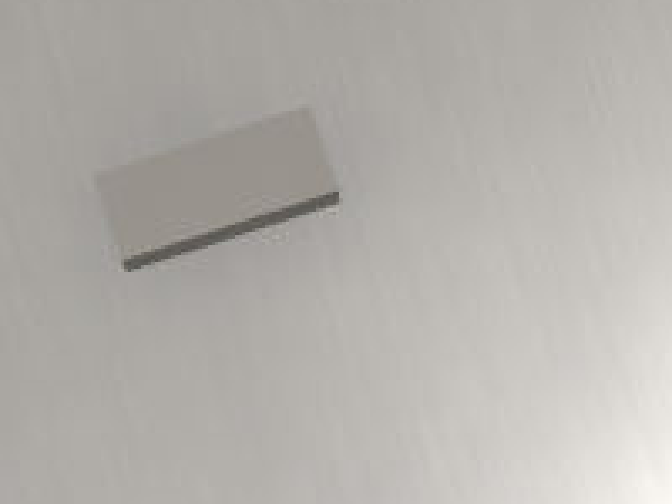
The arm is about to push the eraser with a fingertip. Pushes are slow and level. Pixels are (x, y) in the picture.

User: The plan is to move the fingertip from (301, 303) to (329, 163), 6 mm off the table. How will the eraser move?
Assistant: It slides, and turns counterclockwise by about 30° (seen from above).
